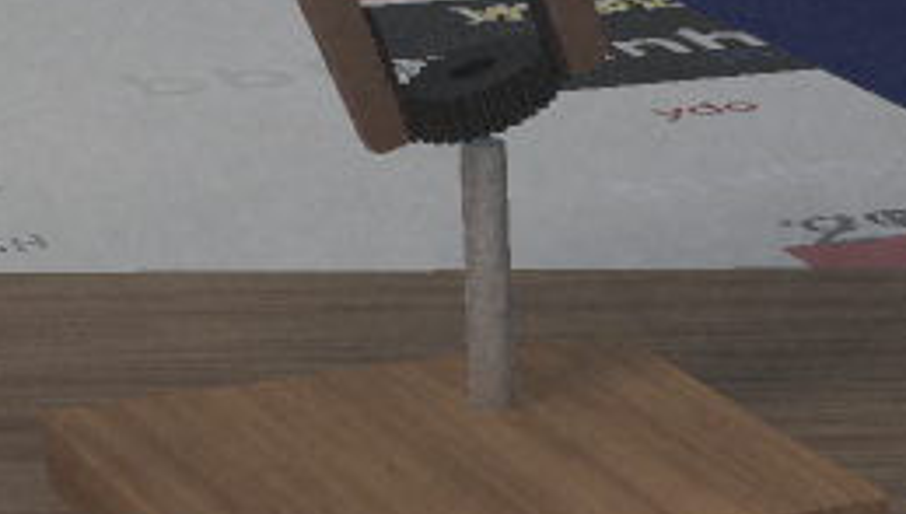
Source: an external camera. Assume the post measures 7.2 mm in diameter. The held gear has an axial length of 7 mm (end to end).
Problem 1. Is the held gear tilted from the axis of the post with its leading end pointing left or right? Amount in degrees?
Right, 18°

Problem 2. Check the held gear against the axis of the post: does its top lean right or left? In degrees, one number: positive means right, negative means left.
-18

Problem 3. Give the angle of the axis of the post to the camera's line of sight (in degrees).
77°

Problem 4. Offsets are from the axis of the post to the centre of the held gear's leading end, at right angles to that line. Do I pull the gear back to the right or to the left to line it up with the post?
left

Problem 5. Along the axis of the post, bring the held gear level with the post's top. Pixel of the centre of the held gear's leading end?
(490, 143)

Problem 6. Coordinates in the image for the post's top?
(482, 141)

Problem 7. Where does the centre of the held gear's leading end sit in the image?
(488, 110)

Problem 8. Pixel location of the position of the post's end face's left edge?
(459, 142)

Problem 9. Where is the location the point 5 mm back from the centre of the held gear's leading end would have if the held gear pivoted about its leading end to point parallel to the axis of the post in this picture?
(487, 78)

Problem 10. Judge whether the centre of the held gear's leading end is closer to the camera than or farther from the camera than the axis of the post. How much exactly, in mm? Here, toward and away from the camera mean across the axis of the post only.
Can't tell exactly from this view: somewhere between 8 mm closer and 2 mm farther. A closer look or another angle would help.

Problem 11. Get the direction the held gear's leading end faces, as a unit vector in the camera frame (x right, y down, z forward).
[0.27, 0.80, 0.53]

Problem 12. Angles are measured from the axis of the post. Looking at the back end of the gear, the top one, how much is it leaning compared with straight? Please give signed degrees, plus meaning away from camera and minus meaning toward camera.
-7°

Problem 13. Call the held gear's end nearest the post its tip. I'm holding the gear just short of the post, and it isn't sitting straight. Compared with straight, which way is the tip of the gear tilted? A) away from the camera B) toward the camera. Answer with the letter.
A
